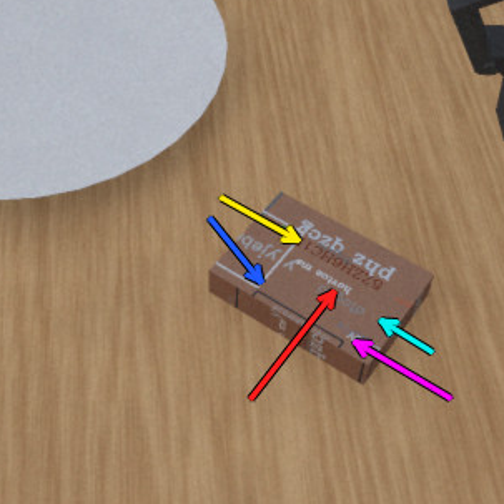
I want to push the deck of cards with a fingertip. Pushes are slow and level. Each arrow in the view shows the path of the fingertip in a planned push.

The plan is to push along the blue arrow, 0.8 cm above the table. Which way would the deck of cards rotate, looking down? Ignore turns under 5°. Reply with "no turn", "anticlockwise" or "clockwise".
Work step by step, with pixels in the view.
The push goes from (210, 219) to (260, 281).
In the view, it goes mostly down.
The center of mass is at (319, 283).
The push's line passes left of the center of mass.
Pushing down, left of the center of mass, turns it counterclockwise.
Answer: anticlockwise
